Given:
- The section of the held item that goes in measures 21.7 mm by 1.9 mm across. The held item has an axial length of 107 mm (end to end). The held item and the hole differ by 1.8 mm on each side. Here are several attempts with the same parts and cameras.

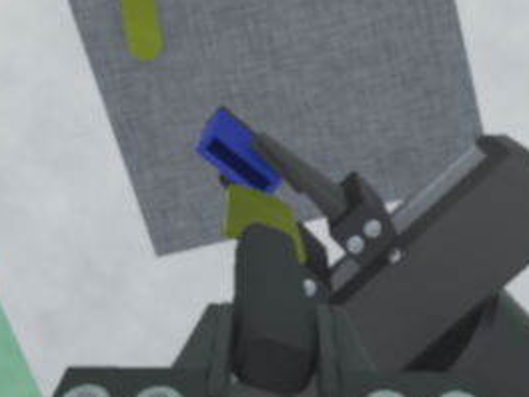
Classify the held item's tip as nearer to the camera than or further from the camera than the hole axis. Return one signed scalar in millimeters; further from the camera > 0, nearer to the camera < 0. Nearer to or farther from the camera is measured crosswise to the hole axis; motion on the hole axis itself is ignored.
+6
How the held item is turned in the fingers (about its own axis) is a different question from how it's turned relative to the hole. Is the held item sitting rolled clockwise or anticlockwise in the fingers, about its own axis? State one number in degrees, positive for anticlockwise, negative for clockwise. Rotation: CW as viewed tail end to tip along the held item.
-20
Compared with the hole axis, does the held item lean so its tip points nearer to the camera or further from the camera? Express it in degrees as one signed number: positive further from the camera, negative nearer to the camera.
+4
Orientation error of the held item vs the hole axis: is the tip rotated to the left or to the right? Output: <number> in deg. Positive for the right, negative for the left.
-2

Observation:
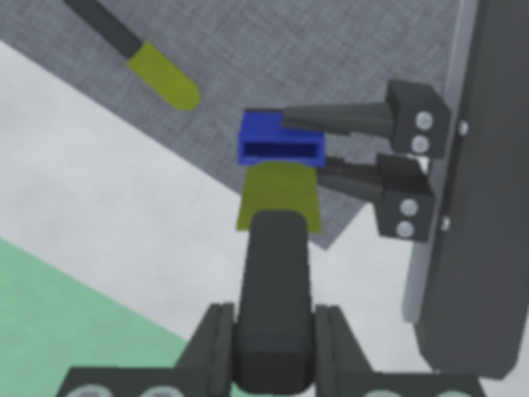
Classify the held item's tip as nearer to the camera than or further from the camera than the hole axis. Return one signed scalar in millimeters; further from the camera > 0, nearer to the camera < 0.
+1
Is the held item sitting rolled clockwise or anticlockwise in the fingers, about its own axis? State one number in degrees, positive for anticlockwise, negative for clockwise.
0
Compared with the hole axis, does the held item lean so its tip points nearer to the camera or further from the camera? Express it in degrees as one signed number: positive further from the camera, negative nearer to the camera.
0
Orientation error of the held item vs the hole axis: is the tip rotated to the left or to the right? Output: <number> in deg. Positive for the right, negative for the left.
+1
